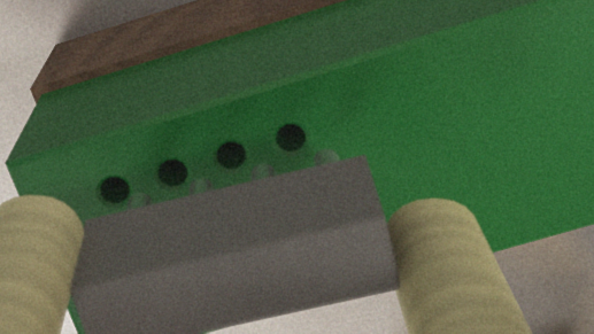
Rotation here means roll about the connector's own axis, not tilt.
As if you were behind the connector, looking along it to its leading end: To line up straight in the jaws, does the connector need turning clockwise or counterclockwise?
Clockwise
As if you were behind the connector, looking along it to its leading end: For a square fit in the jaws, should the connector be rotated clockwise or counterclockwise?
Clockwise
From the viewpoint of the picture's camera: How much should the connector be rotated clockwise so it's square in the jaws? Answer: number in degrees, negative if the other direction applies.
15.4
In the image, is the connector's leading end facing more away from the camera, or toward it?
Away
